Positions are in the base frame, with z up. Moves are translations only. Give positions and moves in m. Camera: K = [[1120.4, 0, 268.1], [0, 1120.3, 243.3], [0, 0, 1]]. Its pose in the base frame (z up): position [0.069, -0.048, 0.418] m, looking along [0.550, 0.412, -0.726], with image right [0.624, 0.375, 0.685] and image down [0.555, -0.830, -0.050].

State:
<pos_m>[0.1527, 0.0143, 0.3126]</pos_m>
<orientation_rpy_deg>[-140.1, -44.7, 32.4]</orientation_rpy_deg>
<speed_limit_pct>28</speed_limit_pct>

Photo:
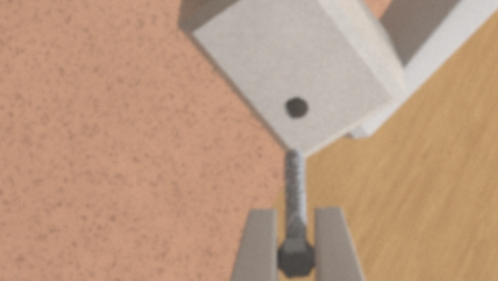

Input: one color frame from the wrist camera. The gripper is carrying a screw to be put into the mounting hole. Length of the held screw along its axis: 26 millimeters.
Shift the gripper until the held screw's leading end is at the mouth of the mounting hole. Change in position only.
[0.0019, 0.0120, -0.0075]
